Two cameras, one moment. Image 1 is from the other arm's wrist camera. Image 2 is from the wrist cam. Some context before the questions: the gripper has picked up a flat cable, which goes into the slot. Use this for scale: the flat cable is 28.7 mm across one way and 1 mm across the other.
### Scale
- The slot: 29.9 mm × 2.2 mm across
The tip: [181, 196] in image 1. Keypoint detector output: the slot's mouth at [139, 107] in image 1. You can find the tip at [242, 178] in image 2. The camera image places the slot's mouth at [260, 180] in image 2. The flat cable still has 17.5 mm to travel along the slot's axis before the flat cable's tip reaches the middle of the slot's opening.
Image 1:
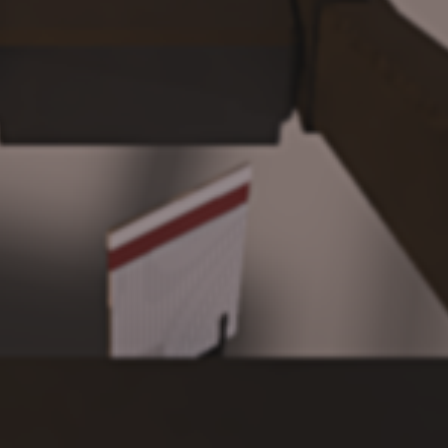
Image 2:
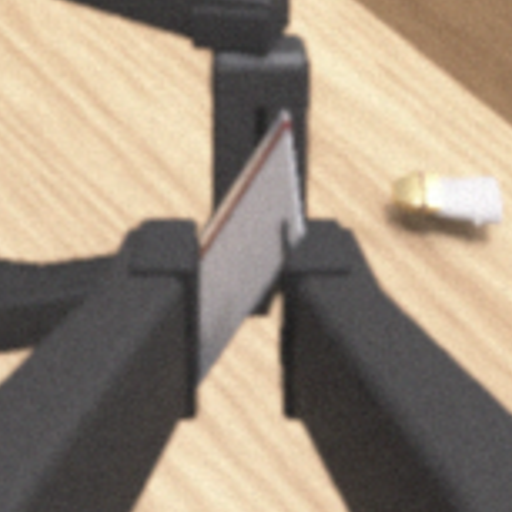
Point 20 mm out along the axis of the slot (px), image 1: [139, 190]
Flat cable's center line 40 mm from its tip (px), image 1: [176, 333]
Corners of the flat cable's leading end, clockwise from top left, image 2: [282, 112], [287, 115], [205, 242], [200, 239]
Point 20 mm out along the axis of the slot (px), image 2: [262, 222]
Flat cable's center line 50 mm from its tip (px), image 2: [244, 314]
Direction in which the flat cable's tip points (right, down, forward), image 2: [-0.01, -0.38, 0.92]
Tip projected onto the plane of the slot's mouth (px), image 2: [242, 145]
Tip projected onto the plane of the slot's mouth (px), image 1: [184, 123]

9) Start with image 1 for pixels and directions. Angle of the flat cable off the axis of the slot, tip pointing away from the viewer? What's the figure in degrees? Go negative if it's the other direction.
0.0

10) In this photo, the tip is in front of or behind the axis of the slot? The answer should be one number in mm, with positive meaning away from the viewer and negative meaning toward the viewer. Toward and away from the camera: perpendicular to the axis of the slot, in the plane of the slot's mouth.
-3.2

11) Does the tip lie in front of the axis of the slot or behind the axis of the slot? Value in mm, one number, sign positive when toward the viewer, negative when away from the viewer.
3.2

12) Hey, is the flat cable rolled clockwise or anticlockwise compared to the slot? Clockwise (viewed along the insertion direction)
Clockwise

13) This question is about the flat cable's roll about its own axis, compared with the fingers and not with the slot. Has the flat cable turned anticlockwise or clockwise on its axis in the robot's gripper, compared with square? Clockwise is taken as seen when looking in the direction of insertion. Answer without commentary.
Clockwise
